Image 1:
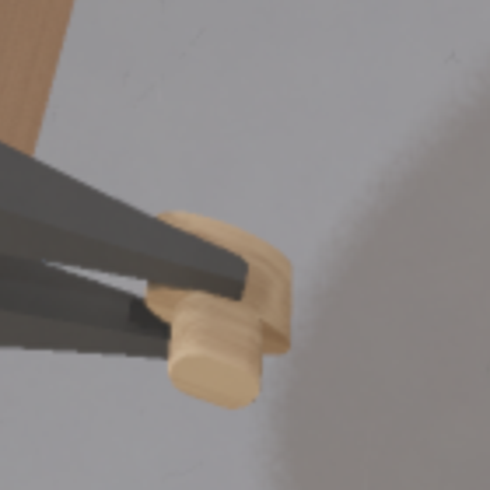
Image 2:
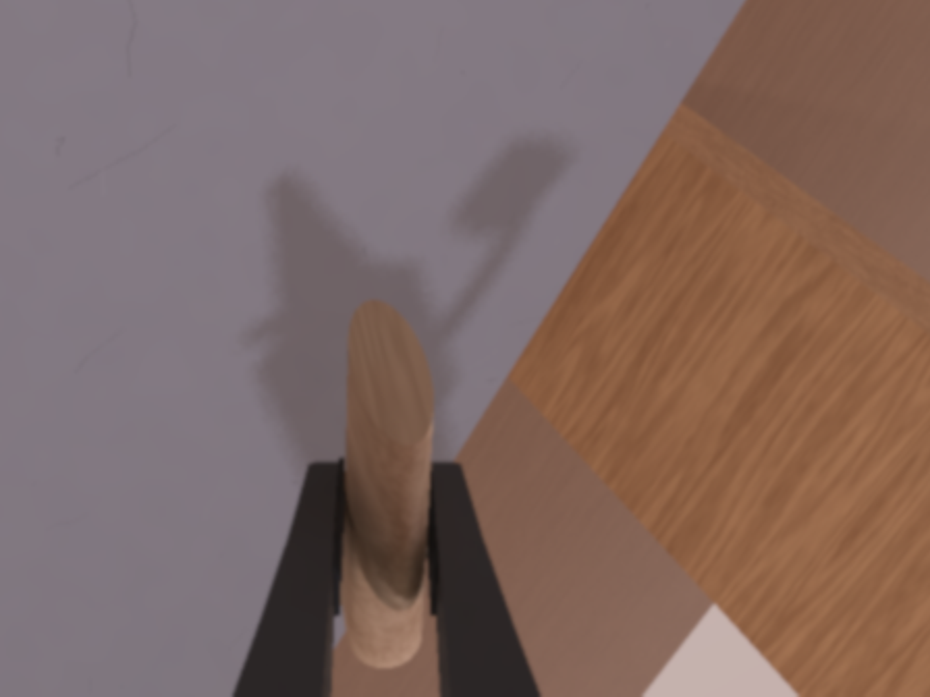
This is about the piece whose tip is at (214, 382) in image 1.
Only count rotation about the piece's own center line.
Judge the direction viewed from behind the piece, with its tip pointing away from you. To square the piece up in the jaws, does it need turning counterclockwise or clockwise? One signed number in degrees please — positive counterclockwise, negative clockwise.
-8.8
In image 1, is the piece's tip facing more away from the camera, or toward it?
toward
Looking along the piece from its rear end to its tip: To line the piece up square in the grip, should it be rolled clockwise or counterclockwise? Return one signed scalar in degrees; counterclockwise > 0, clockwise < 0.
-8.8
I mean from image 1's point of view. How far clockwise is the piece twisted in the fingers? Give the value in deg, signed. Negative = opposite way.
8.8
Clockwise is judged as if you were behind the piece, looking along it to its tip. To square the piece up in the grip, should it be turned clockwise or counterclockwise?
clockwise
